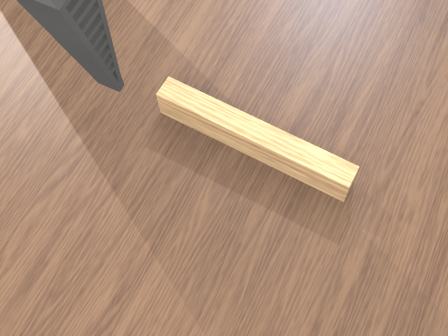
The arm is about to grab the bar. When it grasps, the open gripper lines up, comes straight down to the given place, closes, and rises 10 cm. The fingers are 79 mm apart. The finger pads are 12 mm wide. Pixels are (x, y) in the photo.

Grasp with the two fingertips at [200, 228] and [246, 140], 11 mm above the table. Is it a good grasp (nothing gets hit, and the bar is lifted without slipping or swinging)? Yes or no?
No
